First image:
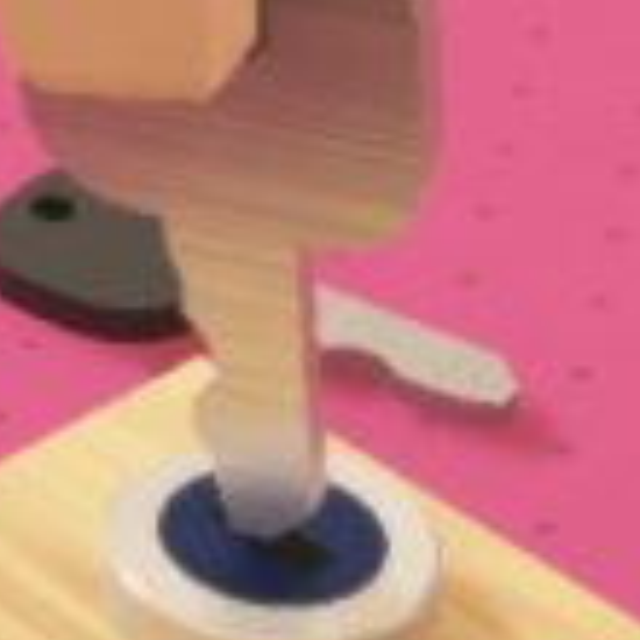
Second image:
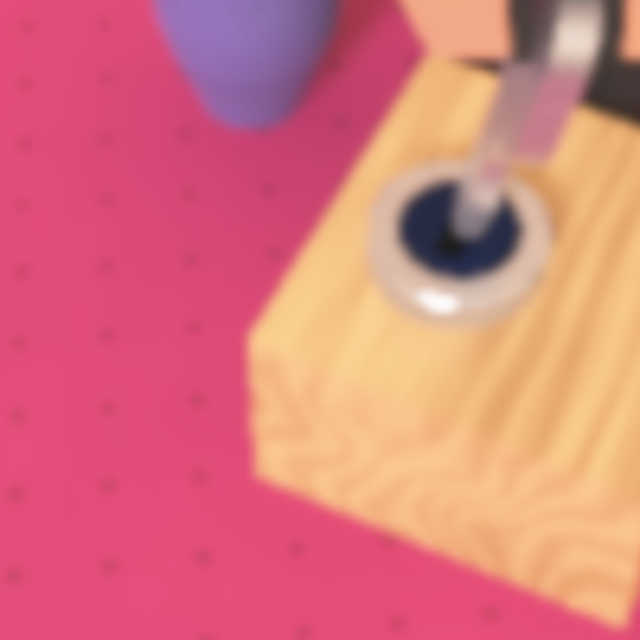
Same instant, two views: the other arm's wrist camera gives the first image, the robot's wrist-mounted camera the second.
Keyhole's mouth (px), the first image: (272, 535)
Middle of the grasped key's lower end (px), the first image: (259, 519)
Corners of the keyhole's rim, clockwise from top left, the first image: (204, 512), (238, 493), (341, 558), (307, 579)
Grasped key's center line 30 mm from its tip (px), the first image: (230, 137)
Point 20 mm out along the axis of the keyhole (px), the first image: (291, 260)
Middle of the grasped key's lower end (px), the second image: (466, 226)
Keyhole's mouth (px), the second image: (460, 228)
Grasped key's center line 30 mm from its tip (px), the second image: (532, 60)
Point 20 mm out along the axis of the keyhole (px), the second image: (469, 111)
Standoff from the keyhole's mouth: 1.4 mm
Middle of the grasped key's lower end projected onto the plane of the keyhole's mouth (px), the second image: (465, 234)
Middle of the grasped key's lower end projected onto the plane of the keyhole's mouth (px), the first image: (258, 537)
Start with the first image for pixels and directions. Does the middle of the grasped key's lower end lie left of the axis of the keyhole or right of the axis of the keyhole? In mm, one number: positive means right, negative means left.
-0.8
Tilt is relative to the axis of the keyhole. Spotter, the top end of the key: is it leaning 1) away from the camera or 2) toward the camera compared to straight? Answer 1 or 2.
2
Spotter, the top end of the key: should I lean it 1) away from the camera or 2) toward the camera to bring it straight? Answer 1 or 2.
1
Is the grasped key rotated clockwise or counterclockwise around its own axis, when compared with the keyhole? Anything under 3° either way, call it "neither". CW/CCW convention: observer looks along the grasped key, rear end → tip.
Counterclockwise
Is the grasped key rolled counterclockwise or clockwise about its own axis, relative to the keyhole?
Counterclockwise
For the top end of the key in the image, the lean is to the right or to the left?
left
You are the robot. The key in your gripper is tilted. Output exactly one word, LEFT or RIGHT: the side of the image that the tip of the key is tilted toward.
RIGHT
